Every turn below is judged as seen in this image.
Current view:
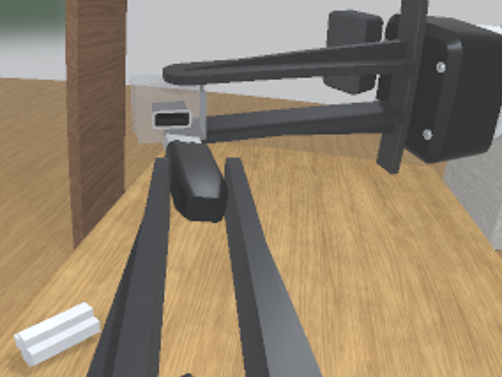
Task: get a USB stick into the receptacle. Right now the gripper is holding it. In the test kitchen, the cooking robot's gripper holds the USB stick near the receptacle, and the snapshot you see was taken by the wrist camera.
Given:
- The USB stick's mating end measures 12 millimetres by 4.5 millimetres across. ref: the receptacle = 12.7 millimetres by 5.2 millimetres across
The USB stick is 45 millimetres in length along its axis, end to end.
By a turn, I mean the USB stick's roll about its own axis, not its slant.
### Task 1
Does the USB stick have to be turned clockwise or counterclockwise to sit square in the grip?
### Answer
Counterclockwise
